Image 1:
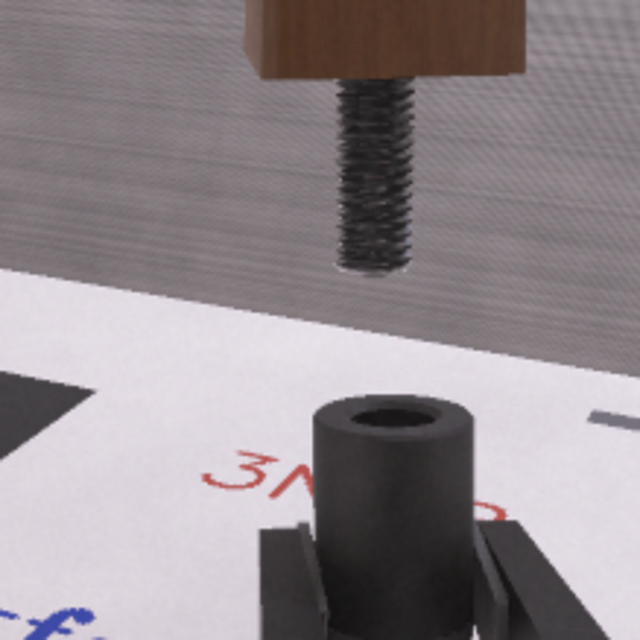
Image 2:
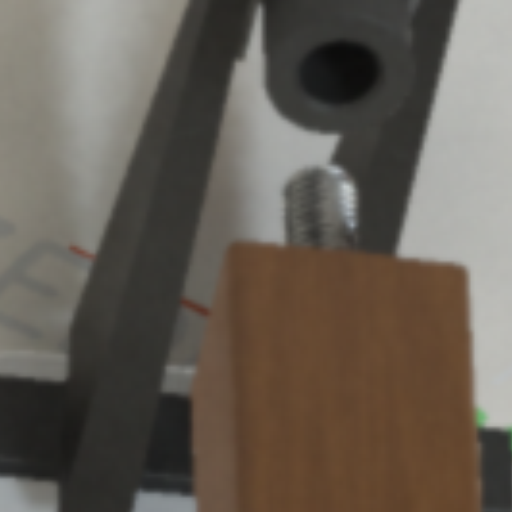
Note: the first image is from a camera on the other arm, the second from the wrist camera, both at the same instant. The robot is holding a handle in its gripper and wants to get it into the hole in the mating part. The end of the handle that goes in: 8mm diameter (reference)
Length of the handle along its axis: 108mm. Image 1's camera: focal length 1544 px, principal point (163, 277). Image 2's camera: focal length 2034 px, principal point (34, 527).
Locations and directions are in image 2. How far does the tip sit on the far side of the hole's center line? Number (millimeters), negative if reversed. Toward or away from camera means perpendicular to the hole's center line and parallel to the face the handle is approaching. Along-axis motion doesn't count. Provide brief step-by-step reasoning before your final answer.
Image 2: tip at (318, 189), hole at (339, 77)
Image 1: tip at (373, 266), hole at (392, 413)
Let g be the gap along the axis, d the offset away from image 2's camera, and s the offset to the right in image 2
s ≈ -3.1 mm
In image 2 it looks 11.6 mm out along the axis: 0.61 g + 0.8 d + 0.01 s = 11.6
In image 1 it looks 14.8 mm out along the axis: 0.96 g - 0.25 d + 0.11 s = 14.8
Solving: g = 16.3 mm, d = 2.1 mm
Answer: 2.1
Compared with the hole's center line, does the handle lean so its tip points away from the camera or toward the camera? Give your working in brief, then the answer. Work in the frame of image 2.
If it were straight, the handle would be seen about 40° from end-on
It's seen about 45° from end-on
Its rear end leans 45 - 40 = 5° away from the camera, so its tip points toward the camera
Answer: toward
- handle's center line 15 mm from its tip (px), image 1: (375, 119)
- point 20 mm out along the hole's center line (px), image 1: (392, 225)
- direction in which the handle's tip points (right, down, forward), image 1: [0.02, 0.97, 0.26]
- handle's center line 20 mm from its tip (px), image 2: (324, 328)
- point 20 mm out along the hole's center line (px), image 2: (348, 193)
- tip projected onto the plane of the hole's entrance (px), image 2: (312, 96)
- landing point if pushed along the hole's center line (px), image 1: (374, 422)
